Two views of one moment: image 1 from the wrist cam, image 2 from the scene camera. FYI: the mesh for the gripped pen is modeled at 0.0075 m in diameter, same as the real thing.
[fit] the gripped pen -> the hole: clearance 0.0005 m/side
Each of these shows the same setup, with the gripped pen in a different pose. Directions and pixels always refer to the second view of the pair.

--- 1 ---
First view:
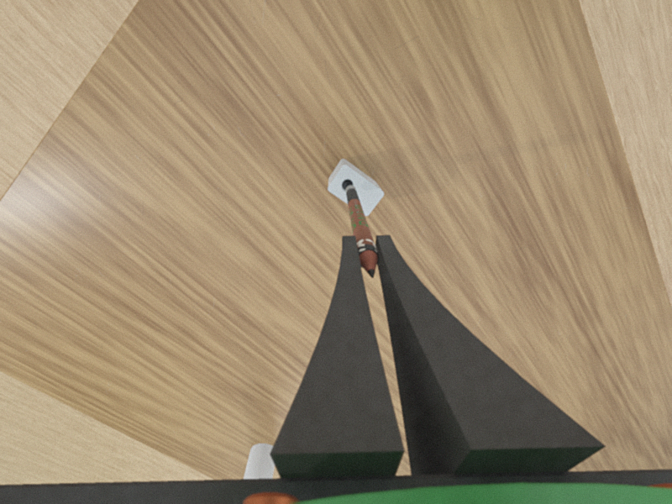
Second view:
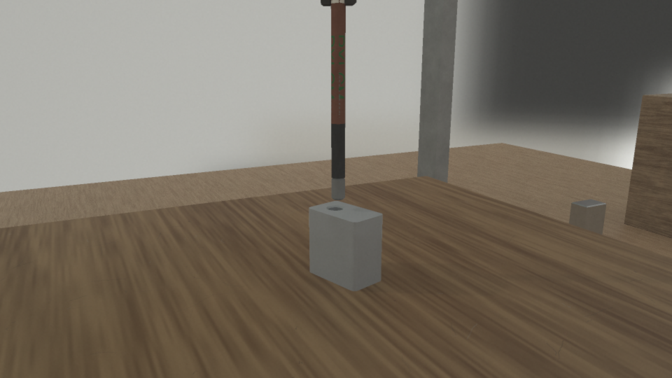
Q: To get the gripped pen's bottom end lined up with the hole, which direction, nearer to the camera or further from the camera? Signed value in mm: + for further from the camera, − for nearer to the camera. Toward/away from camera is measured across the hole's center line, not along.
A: 3
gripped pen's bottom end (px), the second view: (338, 199)
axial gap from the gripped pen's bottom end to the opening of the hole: 6 mm

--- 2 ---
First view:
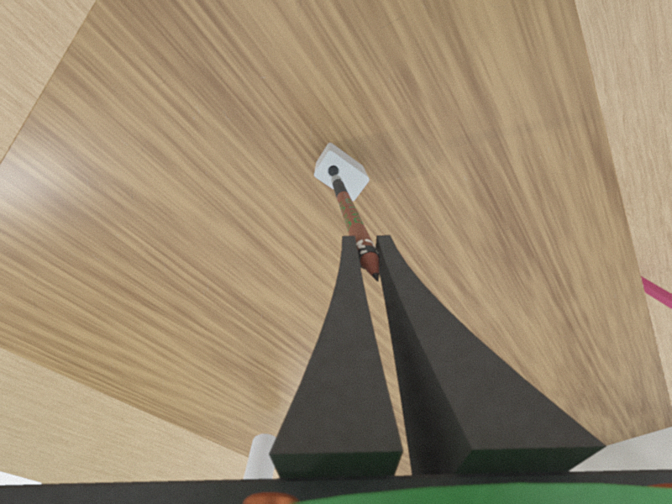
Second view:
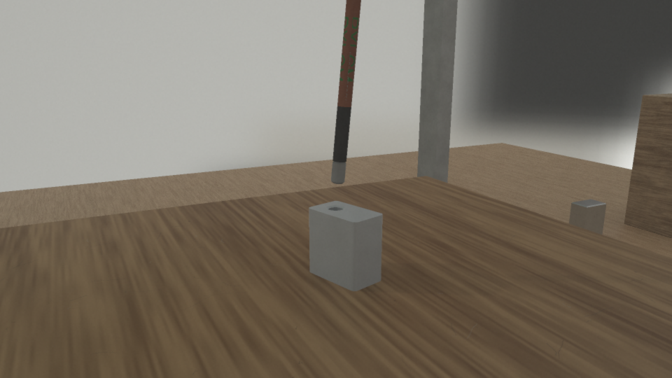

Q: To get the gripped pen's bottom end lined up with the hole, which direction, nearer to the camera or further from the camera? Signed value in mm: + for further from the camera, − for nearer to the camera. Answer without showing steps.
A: 3
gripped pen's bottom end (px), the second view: (337, 182)
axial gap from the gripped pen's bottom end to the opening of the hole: 15 mm

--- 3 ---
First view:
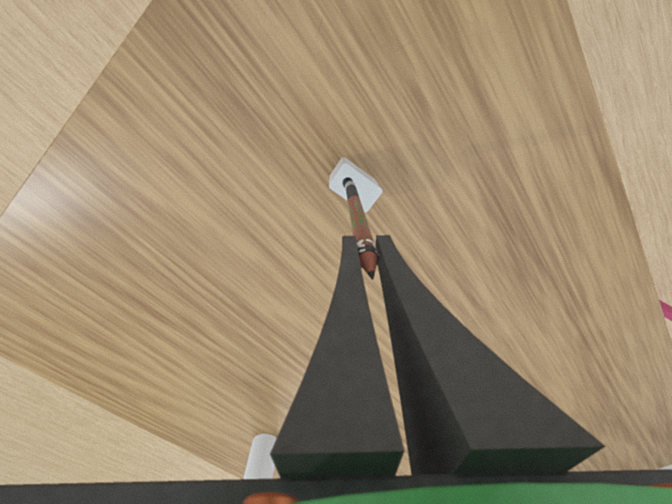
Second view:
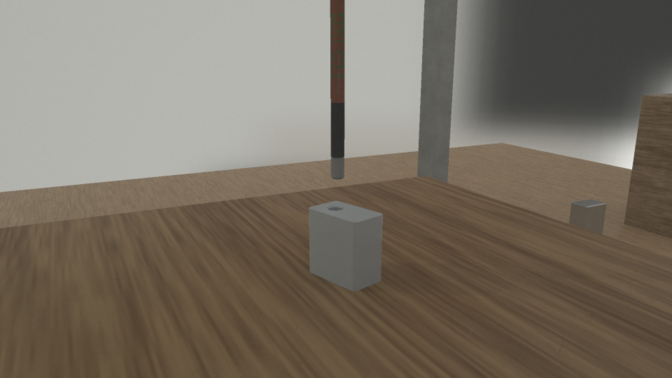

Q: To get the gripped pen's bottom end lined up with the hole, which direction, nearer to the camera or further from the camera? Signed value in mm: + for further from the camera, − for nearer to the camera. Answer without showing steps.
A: -1
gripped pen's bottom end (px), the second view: (337, 178)
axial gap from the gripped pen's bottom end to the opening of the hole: 17 mm

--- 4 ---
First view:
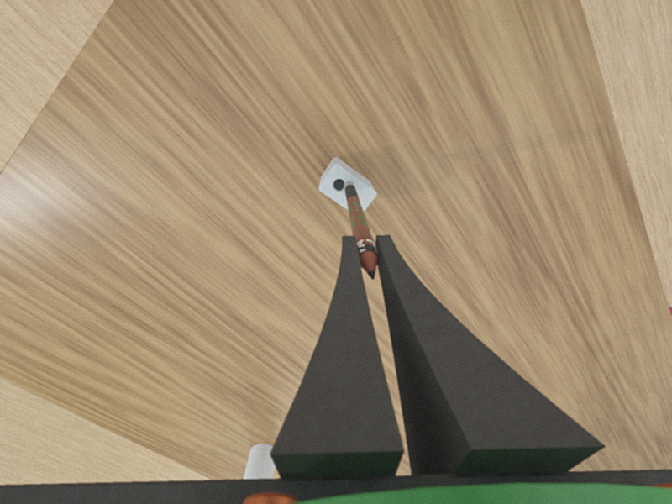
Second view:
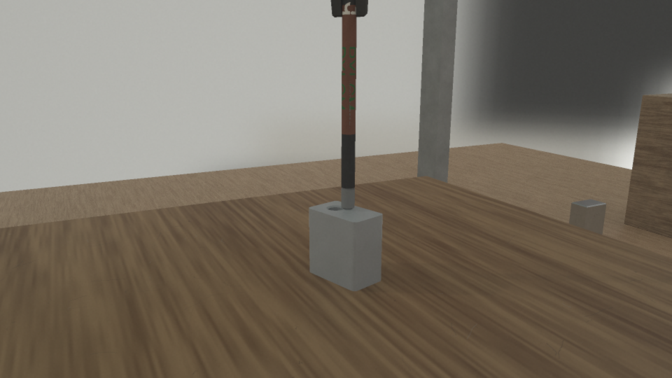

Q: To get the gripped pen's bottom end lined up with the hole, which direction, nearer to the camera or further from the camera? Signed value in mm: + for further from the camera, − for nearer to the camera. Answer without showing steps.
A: 2
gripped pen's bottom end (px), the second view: (347, 208)
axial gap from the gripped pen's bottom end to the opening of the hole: 0 mm

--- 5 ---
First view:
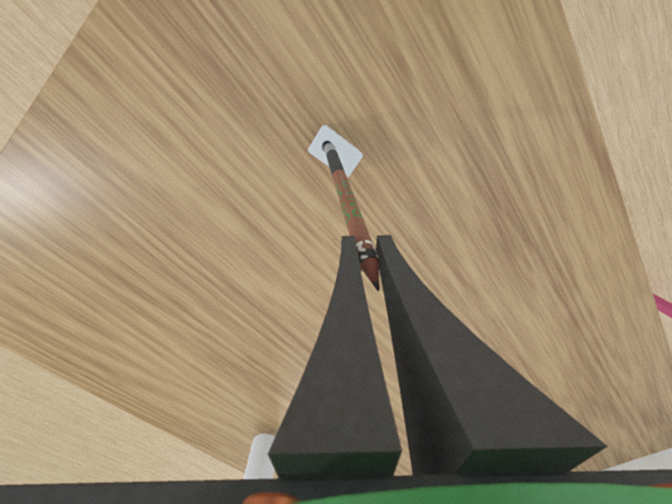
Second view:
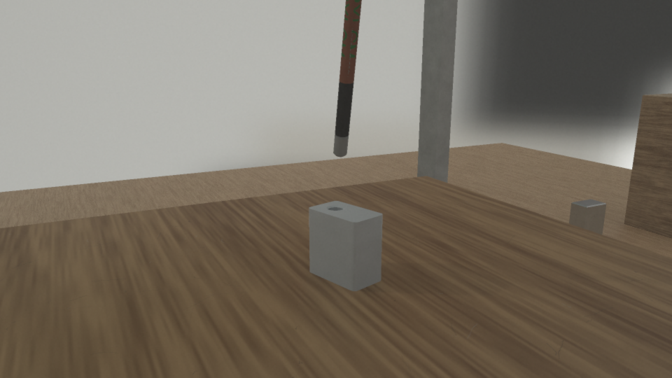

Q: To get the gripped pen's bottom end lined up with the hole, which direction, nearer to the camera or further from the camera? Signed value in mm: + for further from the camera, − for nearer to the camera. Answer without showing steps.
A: -1
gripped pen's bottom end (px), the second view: (339, 154)
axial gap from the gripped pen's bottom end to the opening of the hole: 30 mm
